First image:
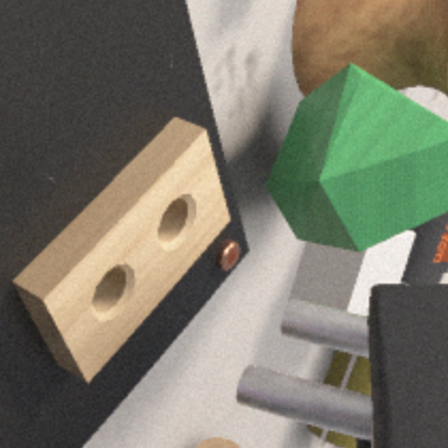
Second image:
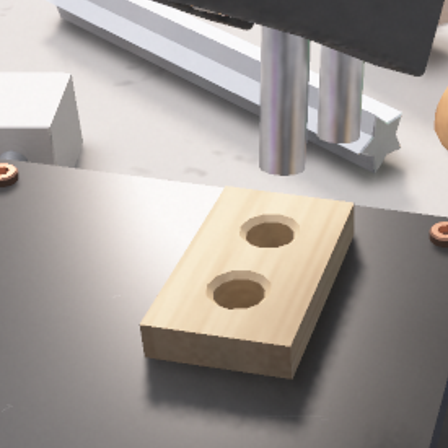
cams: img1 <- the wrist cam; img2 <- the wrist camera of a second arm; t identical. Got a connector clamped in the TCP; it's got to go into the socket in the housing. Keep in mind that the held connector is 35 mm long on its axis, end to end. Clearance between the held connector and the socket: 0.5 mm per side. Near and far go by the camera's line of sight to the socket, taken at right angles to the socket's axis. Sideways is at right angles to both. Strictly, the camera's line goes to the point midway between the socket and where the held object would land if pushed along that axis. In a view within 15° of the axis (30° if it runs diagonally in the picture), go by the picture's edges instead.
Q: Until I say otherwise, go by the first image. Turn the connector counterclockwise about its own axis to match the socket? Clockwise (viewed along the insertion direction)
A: yes

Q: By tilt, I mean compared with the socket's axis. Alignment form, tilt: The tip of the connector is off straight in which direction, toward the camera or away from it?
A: The tip is off straight by 6° toward the camera.

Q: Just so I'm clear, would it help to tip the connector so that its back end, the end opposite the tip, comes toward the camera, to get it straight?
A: Yes

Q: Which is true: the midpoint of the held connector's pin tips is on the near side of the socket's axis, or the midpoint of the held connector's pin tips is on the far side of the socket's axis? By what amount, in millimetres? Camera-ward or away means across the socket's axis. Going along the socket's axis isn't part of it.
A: far side, 6.5 mm

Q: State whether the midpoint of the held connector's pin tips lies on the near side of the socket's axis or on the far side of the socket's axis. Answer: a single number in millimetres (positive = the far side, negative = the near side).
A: 6.5
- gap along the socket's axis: 15.7 mm
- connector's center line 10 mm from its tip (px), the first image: (352, 371)

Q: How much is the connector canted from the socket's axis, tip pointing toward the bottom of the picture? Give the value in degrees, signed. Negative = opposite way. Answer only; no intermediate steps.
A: 9

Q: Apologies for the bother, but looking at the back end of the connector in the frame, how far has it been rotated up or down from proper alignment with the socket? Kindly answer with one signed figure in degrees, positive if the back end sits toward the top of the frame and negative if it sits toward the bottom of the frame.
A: +9°

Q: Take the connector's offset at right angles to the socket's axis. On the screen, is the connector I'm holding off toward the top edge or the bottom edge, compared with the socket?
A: bottom

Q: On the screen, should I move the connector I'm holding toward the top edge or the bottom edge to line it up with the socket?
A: top
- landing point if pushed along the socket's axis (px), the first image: (158, 296)
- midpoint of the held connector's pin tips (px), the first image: (267, 349)
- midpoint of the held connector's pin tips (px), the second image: (311, 151)
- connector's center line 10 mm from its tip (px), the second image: (315, 59)
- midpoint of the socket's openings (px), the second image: (254, 258)
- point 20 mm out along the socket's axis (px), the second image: (243, 105)
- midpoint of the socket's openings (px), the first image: (146, 257)
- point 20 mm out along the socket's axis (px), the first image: (293, 326)
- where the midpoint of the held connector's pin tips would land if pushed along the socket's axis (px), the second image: (315, 269)
